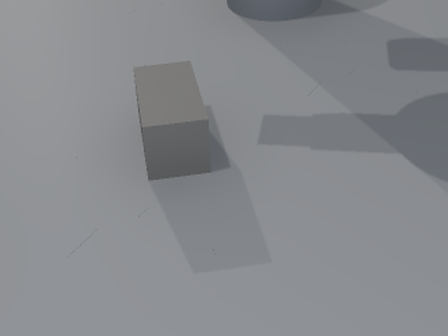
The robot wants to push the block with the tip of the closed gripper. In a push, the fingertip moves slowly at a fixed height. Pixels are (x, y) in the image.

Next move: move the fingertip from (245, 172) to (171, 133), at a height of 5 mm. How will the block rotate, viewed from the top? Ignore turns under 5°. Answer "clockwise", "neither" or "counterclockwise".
clockwise
